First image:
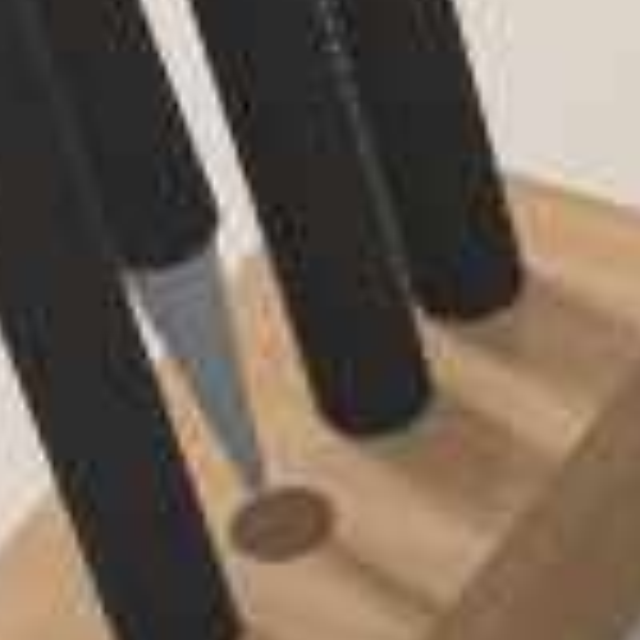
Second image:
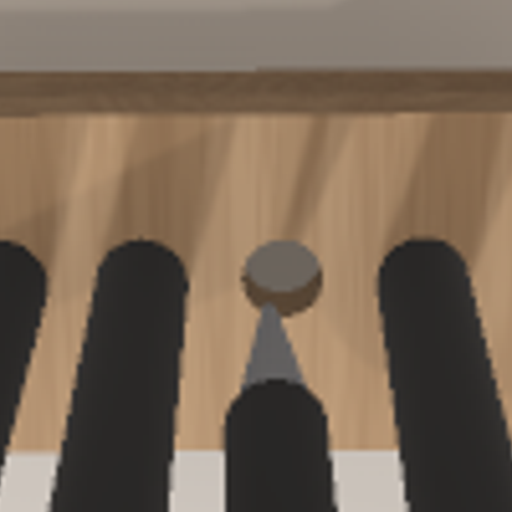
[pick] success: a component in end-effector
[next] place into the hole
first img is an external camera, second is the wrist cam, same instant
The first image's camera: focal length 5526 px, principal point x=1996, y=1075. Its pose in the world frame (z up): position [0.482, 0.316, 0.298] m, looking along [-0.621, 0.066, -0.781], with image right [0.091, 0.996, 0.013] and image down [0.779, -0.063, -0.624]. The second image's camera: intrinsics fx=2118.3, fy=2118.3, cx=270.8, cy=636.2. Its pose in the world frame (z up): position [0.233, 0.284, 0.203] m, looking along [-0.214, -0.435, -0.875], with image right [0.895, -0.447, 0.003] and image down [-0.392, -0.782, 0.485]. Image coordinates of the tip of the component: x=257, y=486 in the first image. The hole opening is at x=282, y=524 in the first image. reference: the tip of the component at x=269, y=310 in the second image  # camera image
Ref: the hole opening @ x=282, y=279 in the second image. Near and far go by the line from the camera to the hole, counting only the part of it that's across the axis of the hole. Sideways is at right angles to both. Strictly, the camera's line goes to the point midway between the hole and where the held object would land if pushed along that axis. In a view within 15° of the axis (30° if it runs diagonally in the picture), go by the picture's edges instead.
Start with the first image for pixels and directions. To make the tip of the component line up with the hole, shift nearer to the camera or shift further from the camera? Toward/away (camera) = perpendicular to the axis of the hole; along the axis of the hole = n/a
Nearer
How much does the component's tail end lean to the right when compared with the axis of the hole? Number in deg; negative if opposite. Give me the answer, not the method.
-2
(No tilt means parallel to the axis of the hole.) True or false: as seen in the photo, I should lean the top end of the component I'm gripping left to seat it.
False
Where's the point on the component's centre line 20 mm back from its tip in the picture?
x=174, y=273
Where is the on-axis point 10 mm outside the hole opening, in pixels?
x=248, y=419
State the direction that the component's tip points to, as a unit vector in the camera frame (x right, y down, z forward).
[0.02, 0.62, 0.78]
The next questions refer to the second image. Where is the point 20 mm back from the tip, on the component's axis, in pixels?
x=274, y=404
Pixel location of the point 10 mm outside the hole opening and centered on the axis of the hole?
x=283, y=318
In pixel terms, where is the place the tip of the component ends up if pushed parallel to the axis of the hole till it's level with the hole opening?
x=269, y=304
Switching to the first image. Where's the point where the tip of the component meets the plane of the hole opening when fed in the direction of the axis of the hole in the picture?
x=262, y=503
